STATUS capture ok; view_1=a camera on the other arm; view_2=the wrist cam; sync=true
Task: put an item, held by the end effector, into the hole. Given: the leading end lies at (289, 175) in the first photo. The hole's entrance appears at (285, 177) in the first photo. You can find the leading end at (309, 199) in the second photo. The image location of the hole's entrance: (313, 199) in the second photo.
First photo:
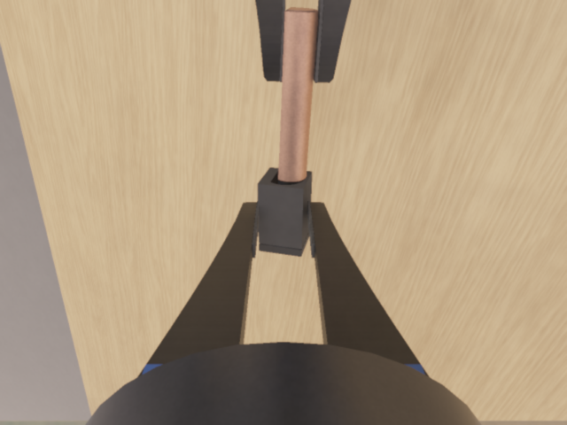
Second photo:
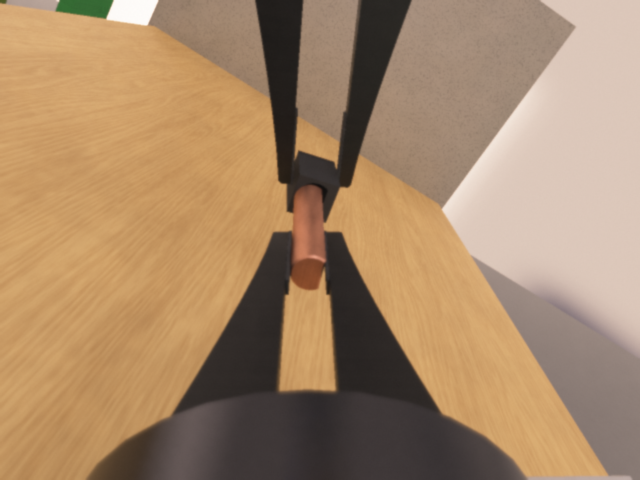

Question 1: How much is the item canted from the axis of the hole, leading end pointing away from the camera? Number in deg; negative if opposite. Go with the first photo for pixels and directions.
1

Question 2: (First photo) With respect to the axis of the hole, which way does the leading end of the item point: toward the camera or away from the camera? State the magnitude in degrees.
away, 1°

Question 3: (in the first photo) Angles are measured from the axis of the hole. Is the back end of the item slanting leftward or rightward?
It slants rightward.

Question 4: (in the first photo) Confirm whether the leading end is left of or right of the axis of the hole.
right

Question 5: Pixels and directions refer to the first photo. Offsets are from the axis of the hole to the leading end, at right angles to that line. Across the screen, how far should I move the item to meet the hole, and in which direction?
1.6 mm to the left

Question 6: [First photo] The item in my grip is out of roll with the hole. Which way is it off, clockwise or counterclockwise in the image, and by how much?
Counterclockwise, by 7°.

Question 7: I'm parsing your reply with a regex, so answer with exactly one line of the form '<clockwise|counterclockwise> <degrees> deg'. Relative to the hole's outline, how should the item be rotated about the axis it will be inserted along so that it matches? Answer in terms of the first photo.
clockwise 7 deg
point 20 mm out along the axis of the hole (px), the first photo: (286, 130)
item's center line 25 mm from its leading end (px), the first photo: (292, 116)
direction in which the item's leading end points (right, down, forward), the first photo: [-0.04, 0.88, 0.48]
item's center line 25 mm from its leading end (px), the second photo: (310, 223)
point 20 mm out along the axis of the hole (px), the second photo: (315, 219)
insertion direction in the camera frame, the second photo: [-0.06, -0.49, 0.87]
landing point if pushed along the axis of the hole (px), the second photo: (309, 198)
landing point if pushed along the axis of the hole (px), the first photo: (289, 177)
